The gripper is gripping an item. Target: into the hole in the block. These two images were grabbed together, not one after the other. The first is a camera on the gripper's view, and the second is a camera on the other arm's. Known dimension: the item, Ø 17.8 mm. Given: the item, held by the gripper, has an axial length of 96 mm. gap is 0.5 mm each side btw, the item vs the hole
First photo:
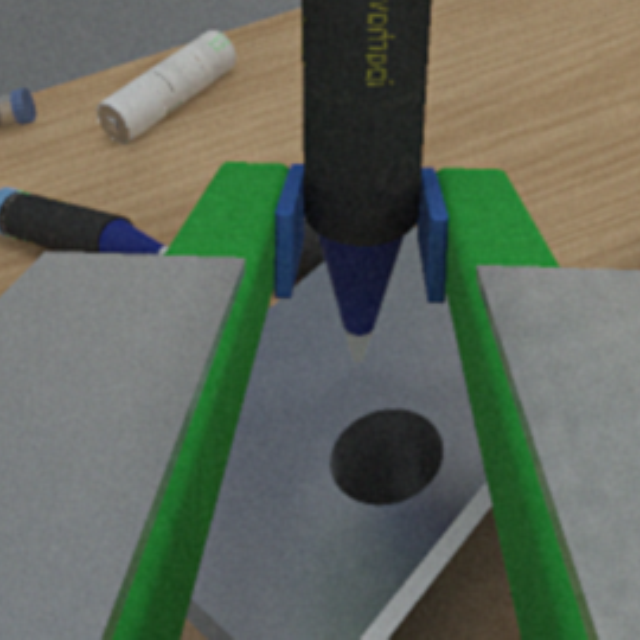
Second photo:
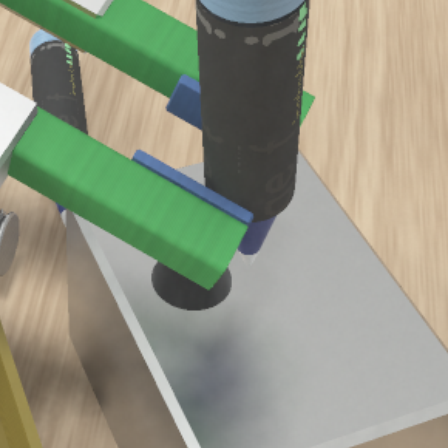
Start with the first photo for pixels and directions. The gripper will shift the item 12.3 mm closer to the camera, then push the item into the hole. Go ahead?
No. Swing the item's top 13 deg left and 4 deg farther from the camera, pivoting on its lower end. Then make that move, and slide it straight in.
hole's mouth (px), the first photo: (386, 454)
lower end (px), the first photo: (358, 359)
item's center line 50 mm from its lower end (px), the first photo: (363, 103)
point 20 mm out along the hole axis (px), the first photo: (360, 363)
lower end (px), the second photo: (248, 262)
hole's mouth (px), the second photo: (191, 278)
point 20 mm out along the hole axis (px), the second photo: (198, 219)
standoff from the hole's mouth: 9.6 mm
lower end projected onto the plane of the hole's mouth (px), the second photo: (244, 289)
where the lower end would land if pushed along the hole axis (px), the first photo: (369, 399)
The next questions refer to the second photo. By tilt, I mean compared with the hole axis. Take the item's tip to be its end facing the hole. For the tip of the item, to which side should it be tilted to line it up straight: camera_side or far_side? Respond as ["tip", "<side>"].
["tip", "camera_side"]
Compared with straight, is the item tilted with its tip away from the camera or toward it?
It's tilted with its tip away from the camera.
